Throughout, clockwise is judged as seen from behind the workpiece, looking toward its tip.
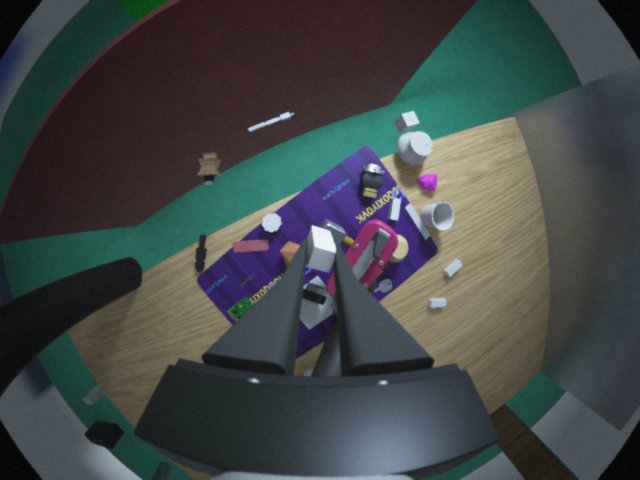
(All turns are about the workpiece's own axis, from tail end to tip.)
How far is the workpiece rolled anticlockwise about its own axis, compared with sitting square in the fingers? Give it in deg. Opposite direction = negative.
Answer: -19
